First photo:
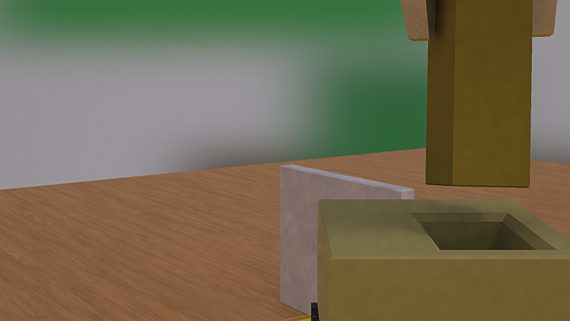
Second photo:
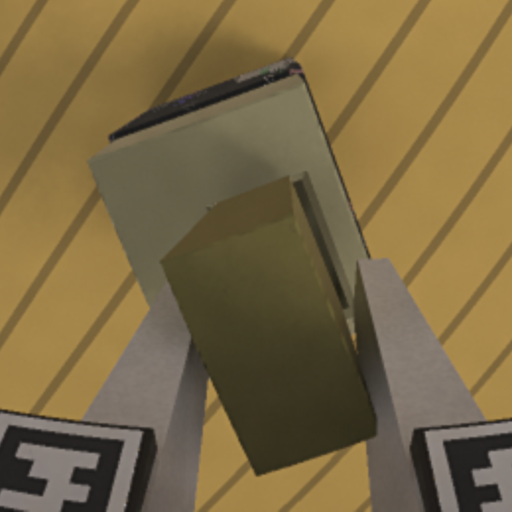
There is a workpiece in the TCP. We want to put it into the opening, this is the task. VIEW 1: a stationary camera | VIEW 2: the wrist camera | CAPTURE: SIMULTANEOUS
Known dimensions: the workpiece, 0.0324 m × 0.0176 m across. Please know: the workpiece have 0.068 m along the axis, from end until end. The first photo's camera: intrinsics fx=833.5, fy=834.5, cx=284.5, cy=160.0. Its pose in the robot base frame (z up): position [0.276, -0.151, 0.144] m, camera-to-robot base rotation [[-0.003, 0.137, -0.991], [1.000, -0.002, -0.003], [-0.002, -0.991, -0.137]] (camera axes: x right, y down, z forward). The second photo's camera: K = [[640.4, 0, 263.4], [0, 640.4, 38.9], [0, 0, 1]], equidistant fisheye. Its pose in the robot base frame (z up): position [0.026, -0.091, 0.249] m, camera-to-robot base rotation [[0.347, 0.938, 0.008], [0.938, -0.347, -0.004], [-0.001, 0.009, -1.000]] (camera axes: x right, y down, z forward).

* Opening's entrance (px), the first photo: (476, 229)
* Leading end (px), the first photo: (473, 186)
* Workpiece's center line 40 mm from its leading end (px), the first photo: (476, 23)
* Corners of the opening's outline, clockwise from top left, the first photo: (419, 214), (502, 214), (544, 247), (445, 247)
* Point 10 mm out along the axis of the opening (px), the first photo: (477, 188)
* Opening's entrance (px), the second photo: (285, 263)
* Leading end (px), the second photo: (279, 254)
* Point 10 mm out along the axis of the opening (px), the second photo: (286, 278)
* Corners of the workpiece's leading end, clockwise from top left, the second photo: (217, 202), (289, 174), (340, 302), (268, 329)
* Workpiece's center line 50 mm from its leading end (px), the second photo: (276, 315)
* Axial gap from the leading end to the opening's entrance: 9.5 mm
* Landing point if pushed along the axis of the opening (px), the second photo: (278, 240)
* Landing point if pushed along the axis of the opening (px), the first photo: (472, 224)

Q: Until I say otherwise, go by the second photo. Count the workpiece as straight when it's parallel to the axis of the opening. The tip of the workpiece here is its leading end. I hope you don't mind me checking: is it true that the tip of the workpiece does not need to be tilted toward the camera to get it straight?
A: No

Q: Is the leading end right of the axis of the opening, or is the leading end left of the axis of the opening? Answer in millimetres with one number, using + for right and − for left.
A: -1.3

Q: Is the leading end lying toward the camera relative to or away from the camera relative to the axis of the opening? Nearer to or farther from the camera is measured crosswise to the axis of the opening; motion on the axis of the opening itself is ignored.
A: Toward

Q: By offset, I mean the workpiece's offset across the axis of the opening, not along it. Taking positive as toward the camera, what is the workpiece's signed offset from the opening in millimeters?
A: +6.0 mm

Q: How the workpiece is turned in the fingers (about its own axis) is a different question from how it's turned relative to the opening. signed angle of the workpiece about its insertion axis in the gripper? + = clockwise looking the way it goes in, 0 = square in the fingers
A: -21°

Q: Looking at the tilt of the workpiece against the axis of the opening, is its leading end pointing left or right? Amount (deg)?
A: Right, 1 degree

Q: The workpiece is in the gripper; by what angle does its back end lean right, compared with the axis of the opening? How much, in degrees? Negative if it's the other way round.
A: -1
